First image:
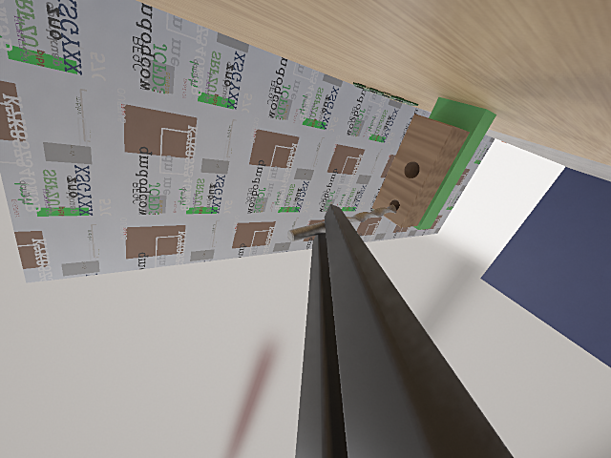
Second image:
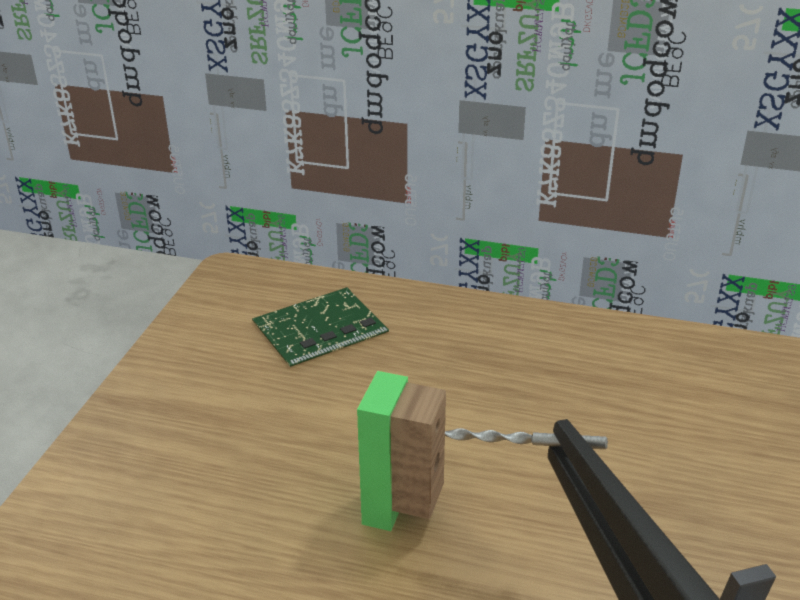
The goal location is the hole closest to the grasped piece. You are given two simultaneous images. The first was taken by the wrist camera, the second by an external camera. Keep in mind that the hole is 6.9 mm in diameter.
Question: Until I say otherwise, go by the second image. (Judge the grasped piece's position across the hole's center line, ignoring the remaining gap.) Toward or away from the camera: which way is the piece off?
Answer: Toward the camera
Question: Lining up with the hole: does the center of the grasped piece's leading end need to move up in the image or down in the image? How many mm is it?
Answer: Up, 2.5 mm
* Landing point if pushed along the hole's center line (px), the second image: (435, 431)
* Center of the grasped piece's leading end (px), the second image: (446, 433)
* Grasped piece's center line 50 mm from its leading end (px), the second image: (555, 440)
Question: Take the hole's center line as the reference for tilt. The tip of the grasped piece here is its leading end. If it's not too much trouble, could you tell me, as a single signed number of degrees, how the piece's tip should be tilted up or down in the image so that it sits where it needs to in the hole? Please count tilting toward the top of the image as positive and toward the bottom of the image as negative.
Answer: +8°
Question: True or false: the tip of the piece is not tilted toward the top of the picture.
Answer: True
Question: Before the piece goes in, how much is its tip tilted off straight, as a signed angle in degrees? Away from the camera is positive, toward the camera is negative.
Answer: +7°
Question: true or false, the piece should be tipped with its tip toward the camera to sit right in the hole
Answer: true
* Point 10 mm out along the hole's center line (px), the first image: (384, 205)
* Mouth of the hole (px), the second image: (437, 426)
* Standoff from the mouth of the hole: 5.3 mm
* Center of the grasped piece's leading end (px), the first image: (394, 208)
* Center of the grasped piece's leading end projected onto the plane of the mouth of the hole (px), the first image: (399, 208)
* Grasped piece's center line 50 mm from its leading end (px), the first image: (328, 226)
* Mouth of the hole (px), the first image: (394, 205)
